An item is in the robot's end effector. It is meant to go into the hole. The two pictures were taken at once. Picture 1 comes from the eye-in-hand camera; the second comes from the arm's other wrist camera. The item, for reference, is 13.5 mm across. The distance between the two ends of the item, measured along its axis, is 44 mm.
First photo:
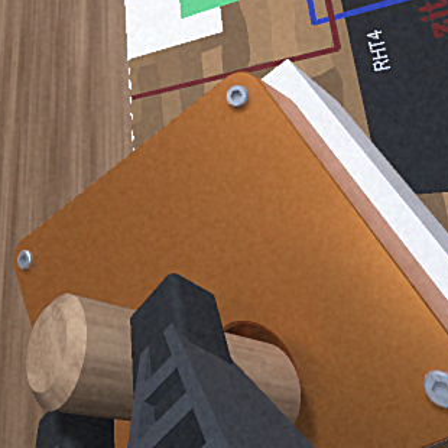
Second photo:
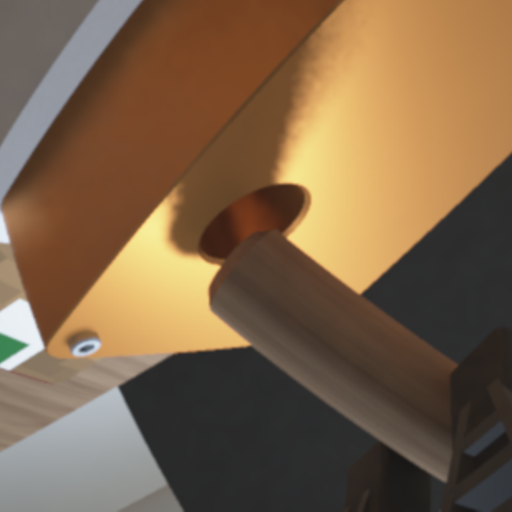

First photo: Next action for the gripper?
Swing the item's tail end 19° right and 15° down in the image, pivoting on its tip. Shift the item 5 mm left and 1 mm up in the image. Then guide it straight in.
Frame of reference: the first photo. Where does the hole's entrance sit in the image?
(251, 372)
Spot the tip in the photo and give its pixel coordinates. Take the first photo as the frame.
(272, 389)
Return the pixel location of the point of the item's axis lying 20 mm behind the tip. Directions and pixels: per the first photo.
(185, 373)
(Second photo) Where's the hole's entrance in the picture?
(256, 226)
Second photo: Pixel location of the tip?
(233, 262)
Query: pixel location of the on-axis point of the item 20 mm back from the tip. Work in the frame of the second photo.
(360, 361)
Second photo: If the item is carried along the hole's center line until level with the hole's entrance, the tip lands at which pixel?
(222, 242)
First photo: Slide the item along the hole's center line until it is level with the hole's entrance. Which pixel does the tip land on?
(278, 384)
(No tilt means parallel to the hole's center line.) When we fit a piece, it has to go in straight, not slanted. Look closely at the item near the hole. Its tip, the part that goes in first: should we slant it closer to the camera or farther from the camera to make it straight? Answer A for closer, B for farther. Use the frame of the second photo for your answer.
B
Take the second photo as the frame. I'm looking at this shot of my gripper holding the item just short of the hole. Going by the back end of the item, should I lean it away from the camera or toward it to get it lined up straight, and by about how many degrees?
Toward the camera, 15°
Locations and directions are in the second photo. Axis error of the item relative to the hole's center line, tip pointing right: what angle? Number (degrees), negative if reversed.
-20
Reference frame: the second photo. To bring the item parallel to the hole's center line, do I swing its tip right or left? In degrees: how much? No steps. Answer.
20° right
